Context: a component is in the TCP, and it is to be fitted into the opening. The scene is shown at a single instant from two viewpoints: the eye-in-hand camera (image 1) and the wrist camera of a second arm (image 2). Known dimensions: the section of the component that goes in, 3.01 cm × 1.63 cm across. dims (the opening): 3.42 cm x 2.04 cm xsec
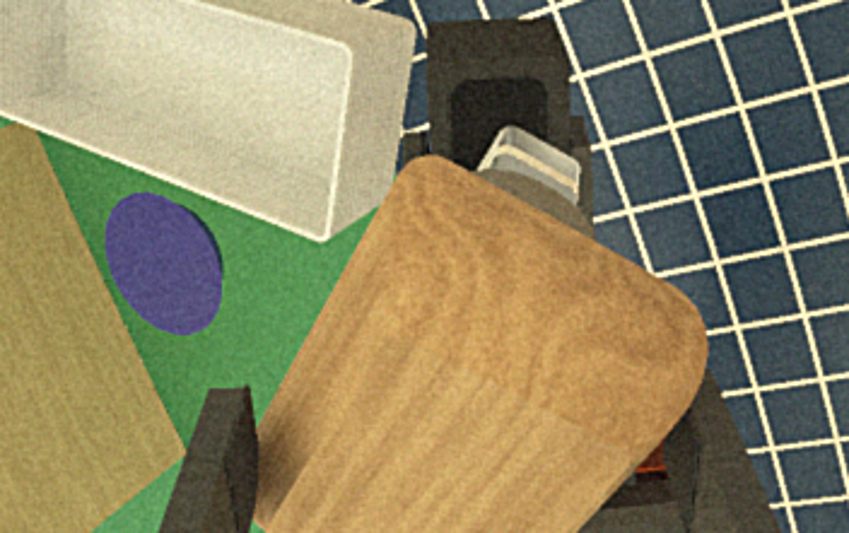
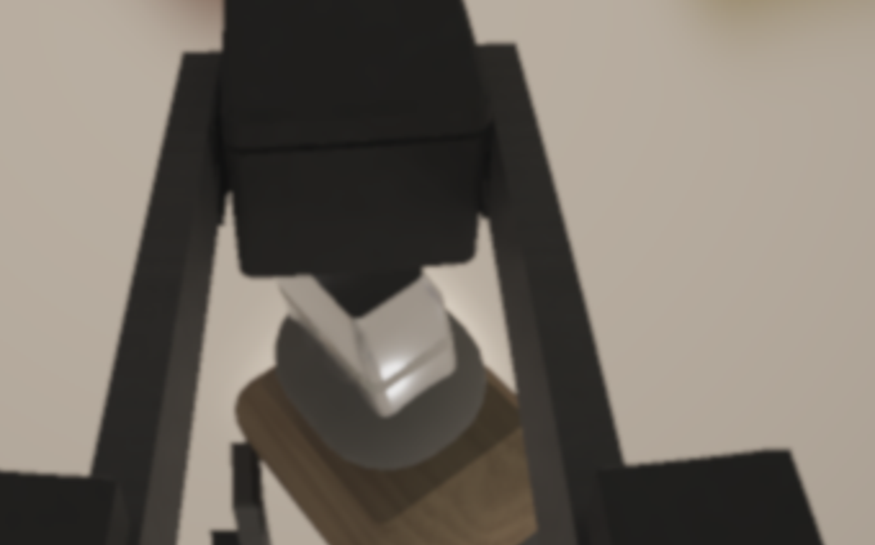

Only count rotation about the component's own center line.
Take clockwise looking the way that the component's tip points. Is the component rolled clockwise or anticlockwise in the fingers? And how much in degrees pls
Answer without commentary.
30° clockwise

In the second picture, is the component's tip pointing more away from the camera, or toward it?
toward

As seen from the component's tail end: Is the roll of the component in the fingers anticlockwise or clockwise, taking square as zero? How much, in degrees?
30° clockwise

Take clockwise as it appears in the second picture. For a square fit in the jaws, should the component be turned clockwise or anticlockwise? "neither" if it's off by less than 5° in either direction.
clockwise
